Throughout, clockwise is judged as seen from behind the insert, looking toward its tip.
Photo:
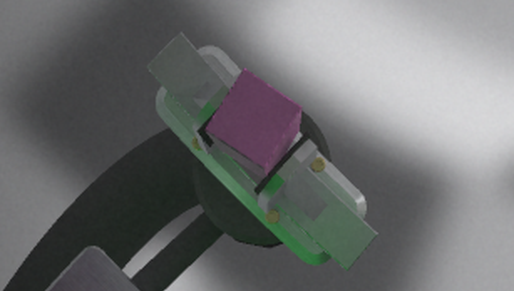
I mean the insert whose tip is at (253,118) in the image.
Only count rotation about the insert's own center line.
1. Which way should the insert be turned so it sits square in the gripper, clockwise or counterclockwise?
counterclockwise
